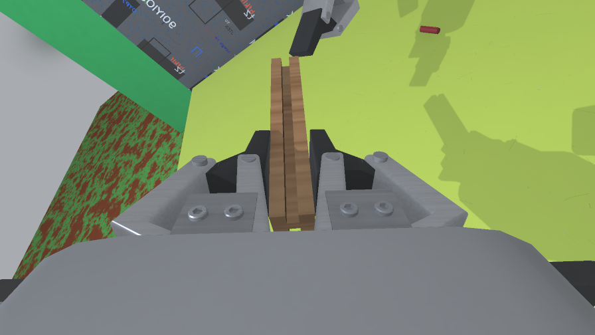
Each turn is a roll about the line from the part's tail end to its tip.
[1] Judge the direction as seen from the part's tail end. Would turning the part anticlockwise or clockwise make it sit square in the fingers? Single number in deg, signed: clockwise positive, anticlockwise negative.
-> 4
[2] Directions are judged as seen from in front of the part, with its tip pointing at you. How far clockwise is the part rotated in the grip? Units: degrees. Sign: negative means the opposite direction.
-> 4
